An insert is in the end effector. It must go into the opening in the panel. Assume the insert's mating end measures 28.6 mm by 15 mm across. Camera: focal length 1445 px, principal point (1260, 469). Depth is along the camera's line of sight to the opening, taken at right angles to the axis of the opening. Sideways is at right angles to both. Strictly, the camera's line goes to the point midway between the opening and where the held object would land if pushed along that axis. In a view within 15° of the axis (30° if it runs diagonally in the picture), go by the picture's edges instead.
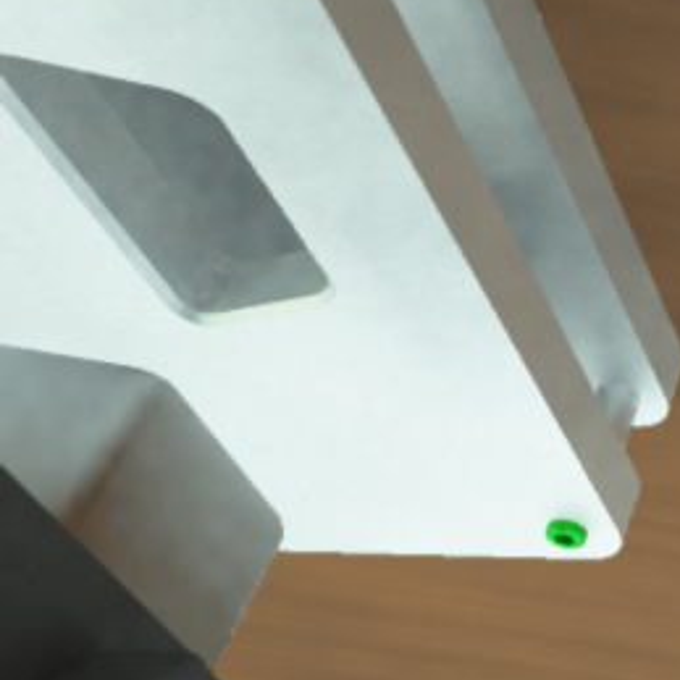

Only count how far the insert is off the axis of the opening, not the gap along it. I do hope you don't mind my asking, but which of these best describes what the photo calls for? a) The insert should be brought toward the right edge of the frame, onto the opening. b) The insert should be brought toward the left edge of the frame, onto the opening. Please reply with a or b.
b
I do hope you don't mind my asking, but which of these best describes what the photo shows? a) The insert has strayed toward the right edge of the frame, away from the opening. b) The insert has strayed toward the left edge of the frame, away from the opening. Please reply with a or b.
a
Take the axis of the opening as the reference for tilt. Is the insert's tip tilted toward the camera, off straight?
No.
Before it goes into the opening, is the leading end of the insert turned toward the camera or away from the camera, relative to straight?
away
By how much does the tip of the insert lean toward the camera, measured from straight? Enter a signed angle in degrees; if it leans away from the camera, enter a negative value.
-2°
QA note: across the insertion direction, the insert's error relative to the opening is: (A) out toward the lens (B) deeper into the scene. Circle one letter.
B
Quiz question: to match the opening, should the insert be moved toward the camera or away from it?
Toward it
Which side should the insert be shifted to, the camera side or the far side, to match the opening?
The camera side, 8.6 mm.
